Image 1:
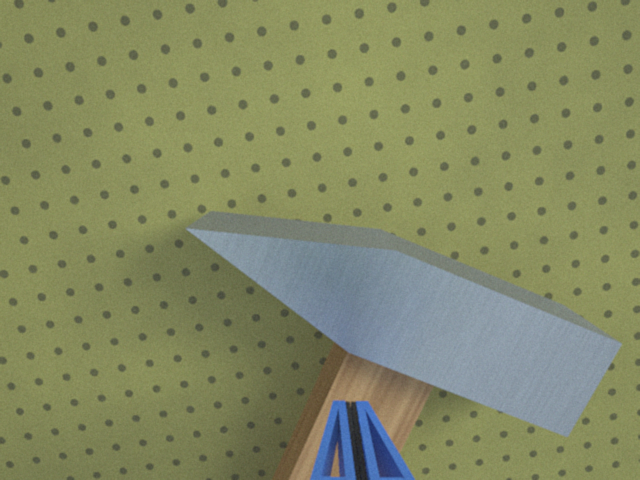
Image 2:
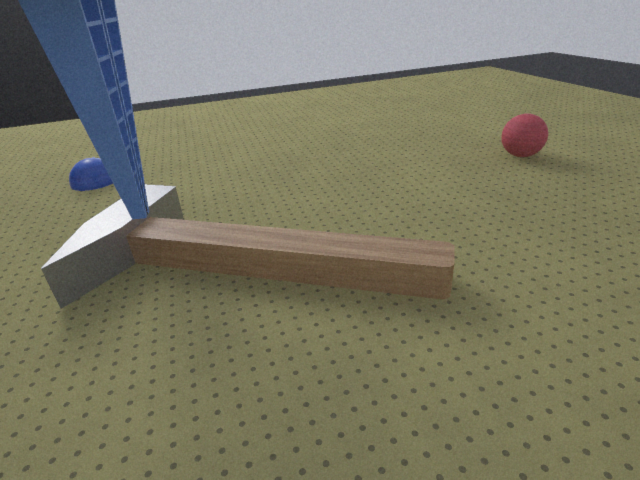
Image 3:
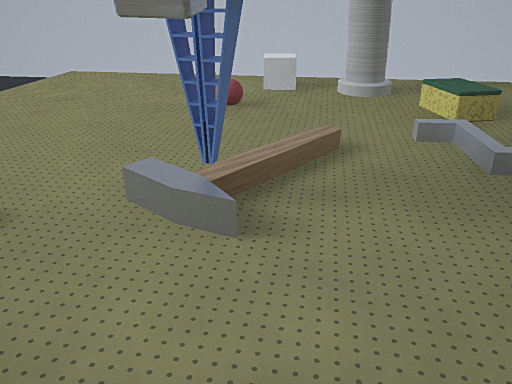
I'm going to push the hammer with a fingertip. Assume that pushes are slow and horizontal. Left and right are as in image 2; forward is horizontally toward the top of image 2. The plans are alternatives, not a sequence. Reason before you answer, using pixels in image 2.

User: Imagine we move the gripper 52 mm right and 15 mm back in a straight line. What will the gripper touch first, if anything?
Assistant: Path of the gripper's tip: [140, 215] to [216, 222]
Height above the table: 35 mm to 35 mm
Nothing is in the way.
Answer: Nothing

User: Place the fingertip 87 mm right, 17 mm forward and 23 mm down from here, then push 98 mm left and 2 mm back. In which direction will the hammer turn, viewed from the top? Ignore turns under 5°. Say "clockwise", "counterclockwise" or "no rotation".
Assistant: Center of mass: [142, 233]
Path: [284, 227] to [143, 236]
Looking along the push, its line passes 1 mm left of the center of mass.
The fingertip meets that side 74° from head-on, so it slides along it, and the force ends up left of the center of mass.
That turns it clockwise.
Answer: clockwise

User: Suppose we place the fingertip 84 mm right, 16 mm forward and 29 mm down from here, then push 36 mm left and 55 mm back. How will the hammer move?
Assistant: Center of mass: [142, 233]
Path: [281, 235] to [211, 287]
Looking along the push, its line passes 79 mm left of the center of mass.
Pushing on the left turns it clockwise.
Answer: It slides, and turns clockwise by about 30° (seen from above).

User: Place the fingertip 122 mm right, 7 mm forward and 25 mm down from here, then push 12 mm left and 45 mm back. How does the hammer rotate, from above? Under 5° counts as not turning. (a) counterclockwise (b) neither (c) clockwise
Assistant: Center of mass: [142, 233]
Path: [336, 234] to [317, 274]
Looking along the push, its line passes 131 mm left of the center of mass.
Pushing on the left turns it clockwise.
Answer: c

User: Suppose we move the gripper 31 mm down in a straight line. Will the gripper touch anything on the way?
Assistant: Path of the gripper's tip: [140, 215] to [154, 257]
Height above the table: 35 mm to 4 mm
After 15 mm, a finger hits the hammer at [153, 235].
Answer: Yes.

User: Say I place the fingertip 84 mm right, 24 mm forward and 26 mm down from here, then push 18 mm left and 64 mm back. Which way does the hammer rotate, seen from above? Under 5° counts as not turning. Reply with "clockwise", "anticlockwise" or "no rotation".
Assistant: Center of mass: [142, 233]
Path: [280, 225] to [241, 280]
Looking along the push, its line passes 89 mm left of the center of mass.
Pushing on the left turns it clockwise.
Answer: clockwise
